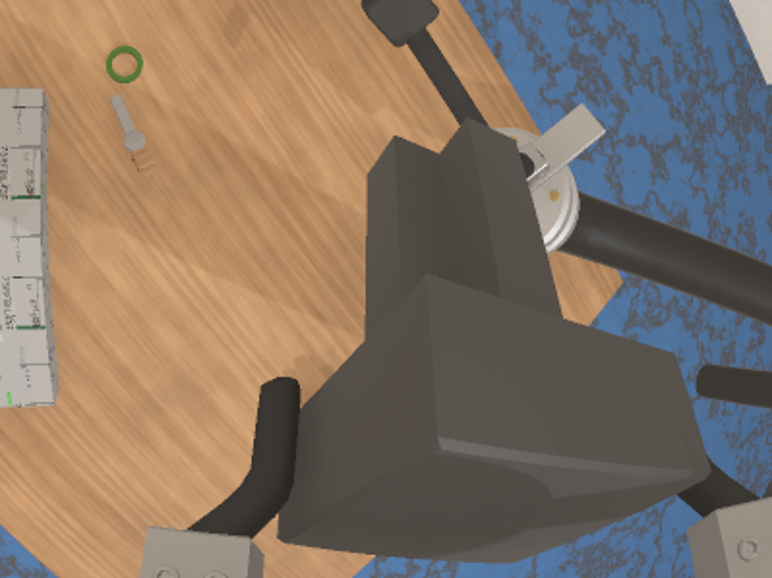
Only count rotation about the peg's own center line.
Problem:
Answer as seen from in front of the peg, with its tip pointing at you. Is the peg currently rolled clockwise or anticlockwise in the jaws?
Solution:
anticlockwise
